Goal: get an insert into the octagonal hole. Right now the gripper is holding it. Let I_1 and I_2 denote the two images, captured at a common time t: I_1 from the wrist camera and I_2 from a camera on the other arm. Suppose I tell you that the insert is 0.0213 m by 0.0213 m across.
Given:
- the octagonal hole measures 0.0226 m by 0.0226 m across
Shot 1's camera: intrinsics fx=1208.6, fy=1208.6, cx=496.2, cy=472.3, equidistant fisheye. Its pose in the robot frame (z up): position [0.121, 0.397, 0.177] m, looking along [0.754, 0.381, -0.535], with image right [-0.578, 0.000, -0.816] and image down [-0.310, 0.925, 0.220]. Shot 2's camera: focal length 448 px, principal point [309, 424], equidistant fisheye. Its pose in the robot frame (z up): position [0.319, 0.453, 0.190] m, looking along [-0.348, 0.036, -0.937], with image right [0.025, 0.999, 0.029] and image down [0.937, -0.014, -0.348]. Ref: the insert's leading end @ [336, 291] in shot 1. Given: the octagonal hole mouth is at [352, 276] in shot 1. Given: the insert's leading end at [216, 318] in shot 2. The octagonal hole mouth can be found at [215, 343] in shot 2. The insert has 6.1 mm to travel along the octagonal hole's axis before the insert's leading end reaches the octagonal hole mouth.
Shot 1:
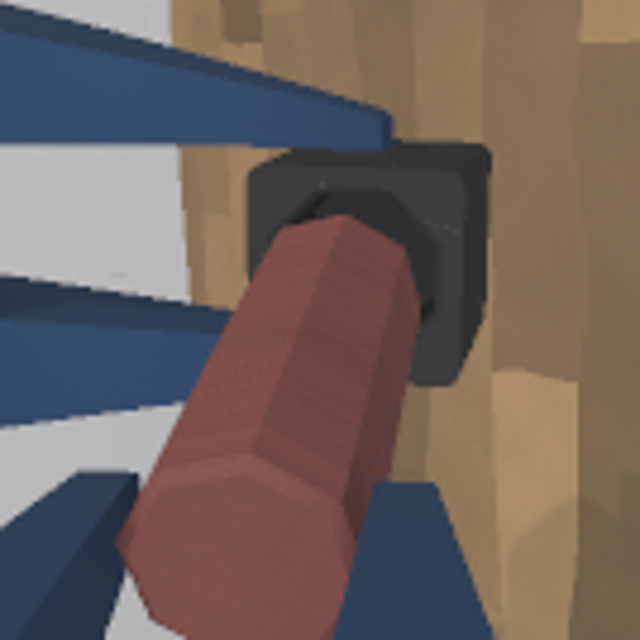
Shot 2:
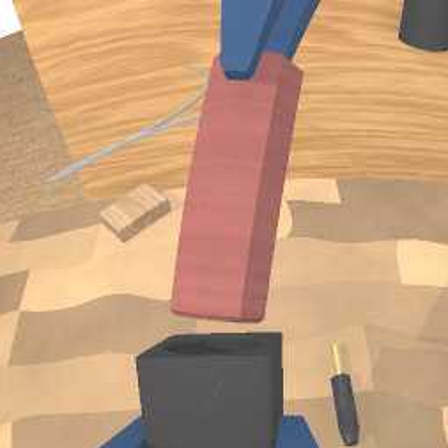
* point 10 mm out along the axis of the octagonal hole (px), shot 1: [336, 294]
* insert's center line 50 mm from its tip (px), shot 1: [266, 488]
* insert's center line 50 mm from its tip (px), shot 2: [247, 115]
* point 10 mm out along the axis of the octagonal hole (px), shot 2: [213, 301]
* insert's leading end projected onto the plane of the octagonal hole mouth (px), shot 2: [217, 343]
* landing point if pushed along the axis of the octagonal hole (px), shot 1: [346, 281]
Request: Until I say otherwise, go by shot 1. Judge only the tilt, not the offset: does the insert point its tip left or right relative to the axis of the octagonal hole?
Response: left
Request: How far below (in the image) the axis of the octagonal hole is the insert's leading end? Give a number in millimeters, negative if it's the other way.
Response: 0.6
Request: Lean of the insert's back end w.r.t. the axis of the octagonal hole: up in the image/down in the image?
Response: down
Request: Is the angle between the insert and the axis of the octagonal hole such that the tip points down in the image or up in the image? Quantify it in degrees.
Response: up, 8.4°
